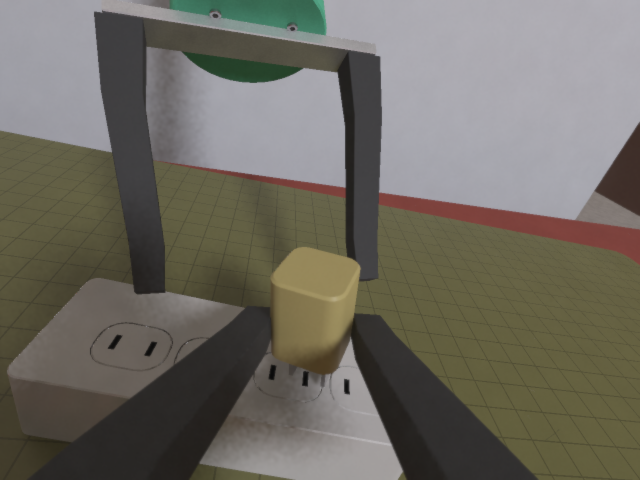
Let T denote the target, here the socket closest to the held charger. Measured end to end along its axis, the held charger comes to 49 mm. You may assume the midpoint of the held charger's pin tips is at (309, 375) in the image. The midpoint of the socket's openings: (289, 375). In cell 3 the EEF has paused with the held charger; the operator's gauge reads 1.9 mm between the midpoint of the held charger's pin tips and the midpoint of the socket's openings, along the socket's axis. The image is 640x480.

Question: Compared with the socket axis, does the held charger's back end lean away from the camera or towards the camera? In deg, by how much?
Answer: Towards, 2.1°
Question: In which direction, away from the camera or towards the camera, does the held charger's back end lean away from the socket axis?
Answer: Towards
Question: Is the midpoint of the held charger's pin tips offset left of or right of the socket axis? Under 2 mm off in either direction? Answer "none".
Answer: Right
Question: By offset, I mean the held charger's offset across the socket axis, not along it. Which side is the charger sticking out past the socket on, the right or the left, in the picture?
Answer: right
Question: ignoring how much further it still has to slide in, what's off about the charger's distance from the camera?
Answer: it's too far
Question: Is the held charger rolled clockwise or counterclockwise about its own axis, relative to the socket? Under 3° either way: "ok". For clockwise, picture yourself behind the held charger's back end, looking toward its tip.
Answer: Clockwise
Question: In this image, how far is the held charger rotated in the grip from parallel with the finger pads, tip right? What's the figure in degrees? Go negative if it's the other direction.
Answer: 0.0
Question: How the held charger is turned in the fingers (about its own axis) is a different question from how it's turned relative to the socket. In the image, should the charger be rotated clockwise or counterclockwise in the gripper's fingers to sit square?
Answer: counterclockwise
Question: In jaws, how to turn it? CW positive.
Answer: -19.1°
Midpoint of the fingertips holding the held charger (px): (312, 323)
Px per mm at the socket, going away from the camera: 2.1
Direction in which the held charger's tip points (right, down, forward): [-0.06, 0.86, 0.51]
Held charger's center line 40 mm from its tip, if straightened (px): (336, 293)
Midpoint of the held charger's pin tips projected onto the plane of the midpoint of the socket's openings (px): (308, 378)
